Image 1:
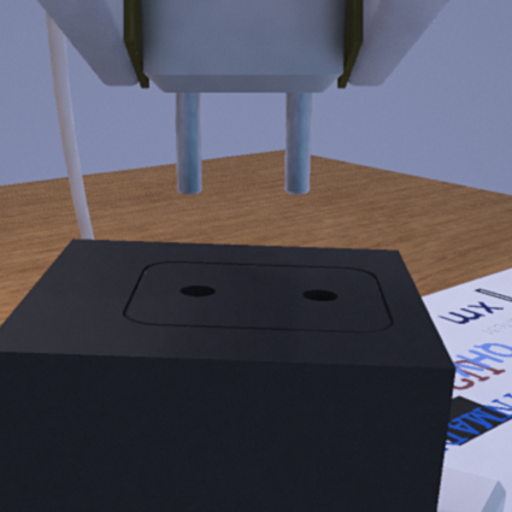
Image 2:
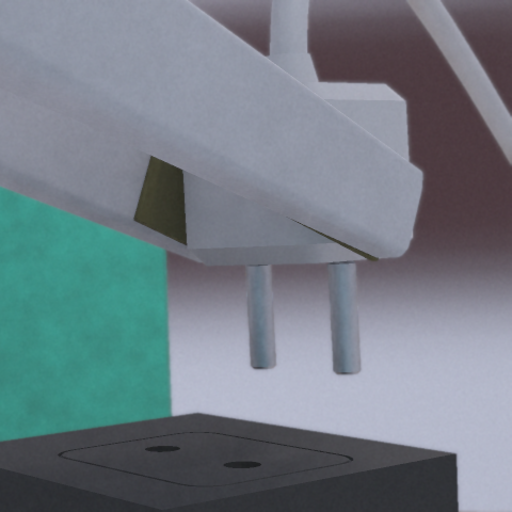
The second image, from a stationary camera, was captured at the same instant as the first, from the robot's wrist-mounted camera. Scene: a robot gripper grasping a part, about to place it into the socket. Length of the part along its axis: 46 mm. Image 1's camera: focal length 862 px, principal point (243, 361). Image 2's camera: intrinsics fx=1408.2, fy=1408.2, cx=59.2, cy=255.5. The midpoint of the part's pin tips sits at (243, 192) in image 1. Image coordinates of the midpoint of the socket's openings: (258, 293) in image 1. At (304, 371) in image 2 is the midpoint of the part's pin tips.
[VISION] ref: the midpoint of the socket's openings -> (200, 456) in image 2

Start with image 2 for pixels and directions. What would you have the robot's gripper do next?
Shift the part 17 mm left and 19 mm toward the camera. Then slide it straight in.
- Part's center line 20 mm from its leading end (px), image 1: (243, 74)
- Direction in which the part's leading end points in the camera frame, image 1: [0.00, 0.92, 0.39]
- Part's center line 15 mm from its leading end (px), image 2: (299, 279)
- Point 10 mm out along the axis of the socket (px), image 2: (198, 390)
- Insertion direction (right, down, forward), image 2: [0.04, 1.00, 0.04]
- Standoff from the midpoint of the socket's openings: 10 mm
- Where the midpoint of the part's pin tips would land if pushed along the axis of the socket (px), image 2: (306, 433)
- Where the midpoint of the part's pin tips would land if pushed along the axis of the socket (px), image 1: (241, 248)
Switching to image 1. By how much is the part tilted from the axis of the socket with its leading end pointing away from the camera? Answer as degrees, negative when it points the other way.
0
